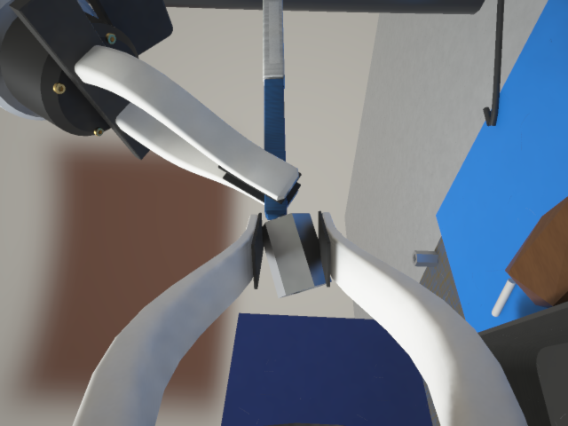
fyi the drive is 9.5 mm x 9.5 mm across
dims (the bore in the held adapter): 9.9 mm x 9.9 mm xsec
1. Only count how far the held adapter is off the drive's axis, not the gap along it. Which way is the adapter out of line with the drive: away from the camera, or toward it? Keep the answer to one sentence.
It is out of line toward the camera.
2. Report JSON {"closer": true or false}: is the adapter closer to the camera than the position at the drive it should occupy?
{"closer": true}
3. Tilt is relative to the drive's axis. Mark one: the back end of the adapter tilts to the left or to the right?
right
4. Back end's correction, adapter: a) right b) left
b
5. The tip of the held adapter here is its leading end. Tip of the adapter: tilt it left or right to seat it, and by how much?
Right by 15°
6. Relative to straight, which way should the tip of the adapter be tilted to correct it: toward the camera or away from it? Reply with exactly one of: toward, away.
away
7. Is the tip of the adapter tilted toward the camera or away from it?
toward
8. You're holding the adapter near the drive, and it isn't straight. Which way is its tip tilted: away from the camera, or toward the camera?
toward
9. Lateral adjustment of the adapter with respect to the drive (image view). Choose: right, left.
Left
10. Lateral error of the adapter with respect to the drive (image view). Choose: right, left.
Right
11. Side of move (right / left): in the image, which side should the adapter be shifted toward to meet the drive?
Left
